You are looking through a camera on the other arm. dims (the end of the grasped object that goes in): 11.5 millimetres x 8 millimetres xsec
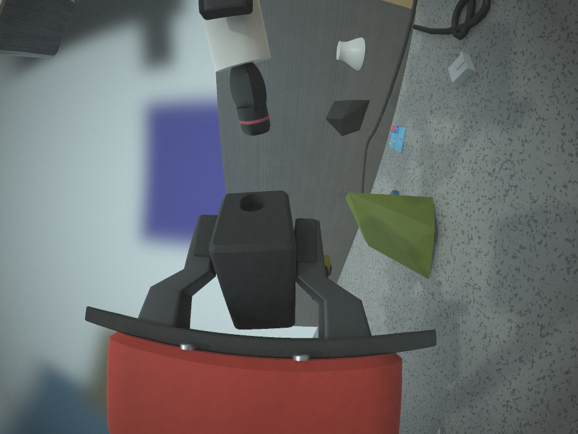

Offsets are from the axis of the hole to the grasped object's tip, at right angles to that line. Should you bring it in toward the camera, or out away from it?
Out away from it
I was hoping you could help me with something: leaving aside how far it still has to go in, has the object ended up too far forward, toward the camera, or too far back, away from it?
forward
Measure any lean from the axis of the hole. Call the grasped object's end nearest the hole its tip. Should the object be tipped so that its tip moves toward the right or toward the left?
Its tip should move toward the left.
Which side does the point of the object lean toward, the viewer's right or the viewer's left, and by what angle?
The viewer's right, 9°
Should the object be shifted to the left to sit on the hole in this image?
Yes
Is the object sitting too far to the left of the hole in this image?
No
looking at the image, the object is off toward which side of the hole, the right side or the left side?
the right side
